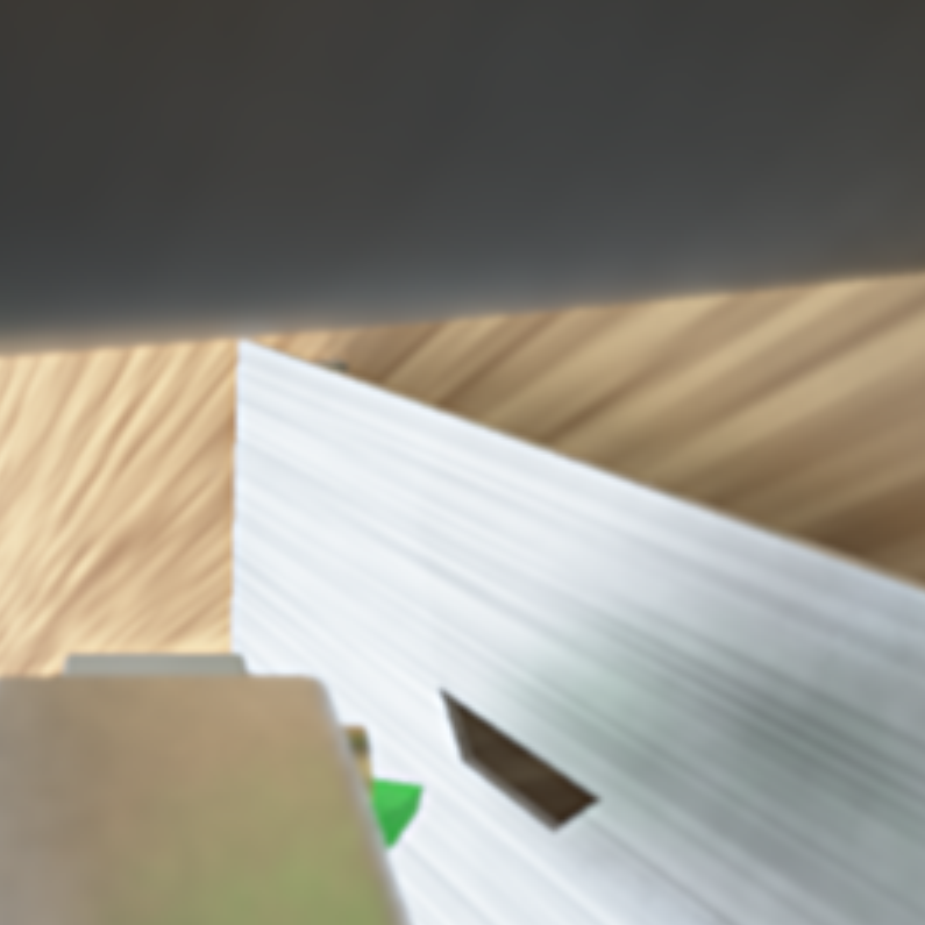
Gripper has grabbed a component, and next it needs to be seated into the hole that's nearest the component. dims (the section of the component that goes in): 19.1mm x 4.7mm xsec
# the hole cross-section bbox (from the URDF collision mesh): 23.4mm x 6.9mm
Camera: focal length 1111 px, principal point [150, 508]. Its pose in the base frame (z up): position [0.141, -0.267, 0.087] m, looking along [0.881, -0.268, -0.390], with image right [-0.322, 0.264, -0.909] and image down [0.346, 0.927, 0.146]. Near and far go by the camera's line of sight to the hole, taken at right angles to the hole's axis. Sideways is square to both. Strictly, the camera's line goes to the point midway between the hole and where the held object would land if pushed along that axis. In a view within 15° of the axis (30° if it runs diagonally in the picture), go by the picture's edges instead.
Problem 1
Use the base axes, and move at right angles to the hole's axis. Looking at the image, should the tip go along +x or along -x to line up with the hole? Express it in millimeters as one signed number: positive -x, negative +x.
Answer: 6.5

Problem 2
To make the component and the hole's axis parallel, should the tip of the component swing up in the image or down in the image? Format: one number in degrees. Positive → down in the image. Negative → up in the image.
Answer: 10

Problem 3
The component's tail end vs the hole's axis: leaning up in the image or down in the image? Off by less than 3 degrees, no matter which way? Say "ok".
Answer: Down

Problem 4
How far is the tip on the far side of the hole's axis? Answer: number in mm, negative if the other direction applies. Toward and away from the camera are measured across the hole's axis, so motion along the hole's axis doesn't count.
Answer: 6.5

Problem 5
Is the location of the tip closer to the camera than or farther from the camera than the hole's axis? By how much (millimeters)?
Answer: Farther, 6.5 mm

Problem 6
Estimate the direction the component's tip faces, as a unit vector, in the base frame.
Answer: [0.03, -0.17, -0.99]

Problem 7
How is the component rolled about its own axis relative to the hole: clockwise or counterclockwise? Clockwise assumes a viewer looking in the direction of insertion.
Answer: Counterclockwise

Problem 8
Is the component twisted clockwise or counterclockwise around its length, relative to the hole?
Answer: Counterclockwise

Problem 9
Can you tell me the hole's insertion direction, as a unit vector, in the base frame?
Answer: [0.00, 0.00, -1.00]

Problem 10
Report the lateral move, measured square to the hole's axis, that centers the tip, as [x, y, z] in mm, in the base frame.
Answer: [-6.5, 0.7, 0.0]

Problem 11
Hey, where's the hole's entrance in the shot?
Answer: [508, 766]

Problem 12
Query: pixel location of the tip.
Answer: [389, 792]

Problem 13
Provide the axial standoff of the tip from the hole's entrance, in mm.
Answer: 10.2 mm

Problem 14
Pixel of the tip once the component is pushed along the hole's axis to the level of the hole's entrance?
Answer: [468, 768]

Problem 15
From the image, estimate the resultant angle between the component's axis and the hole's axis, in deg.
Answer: 10 degrees
